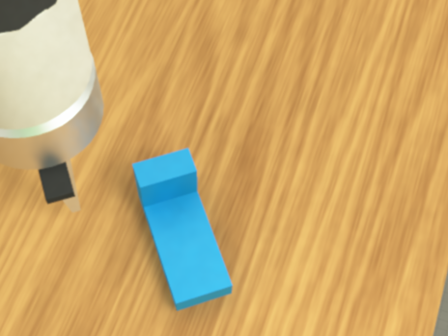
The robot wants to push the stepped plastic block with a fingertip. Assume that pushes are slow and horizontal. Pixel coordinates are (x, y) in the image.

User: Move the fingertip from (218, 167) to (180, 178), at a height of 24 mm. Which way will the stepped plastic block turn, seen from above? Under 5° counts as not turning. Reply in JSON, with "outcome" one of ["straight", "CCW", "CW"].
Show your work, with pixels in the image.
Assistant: In the image, it goes mostly left.
The center of mass is at (178, 222). Projected to the push's height, it's at (178, 216).
The push's line passes above the center of mass.
Pushing left, above the center of mass, turns it counterclockwise.
Answer: {"outcome": "CCW"}
